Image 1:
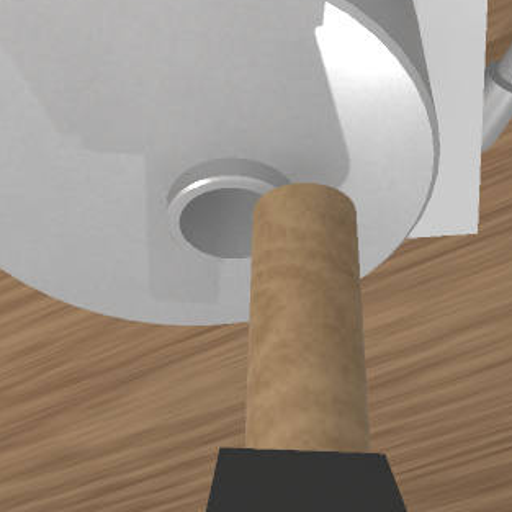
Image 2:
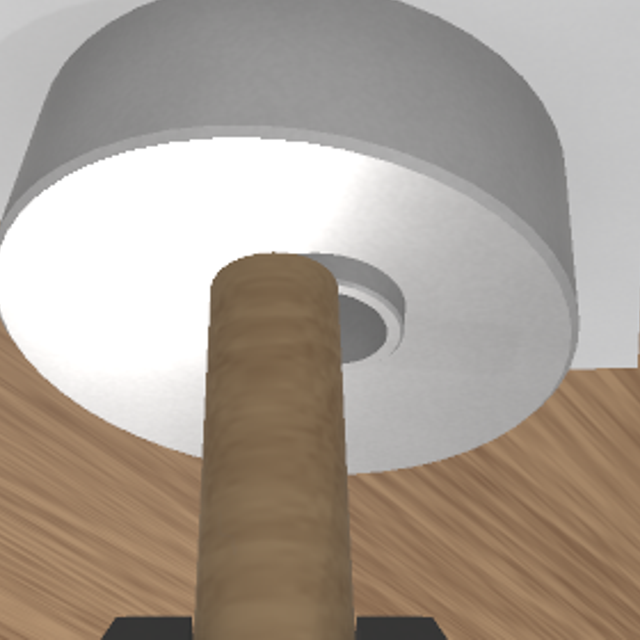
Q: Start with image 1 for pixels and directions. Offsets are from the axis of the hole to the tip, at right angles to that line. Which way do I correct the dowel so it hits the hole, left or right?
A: left

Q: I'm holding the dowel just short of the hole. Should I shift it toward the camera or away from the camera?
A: I should shift it away from the camera.

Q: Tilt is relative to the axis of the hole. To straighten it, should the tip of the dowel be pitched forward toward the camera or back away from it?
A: The tip should be pitched back away from the camera.

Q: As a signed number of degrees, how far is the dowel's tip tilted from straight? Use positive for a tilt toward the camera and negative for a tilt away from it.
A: +6.5°
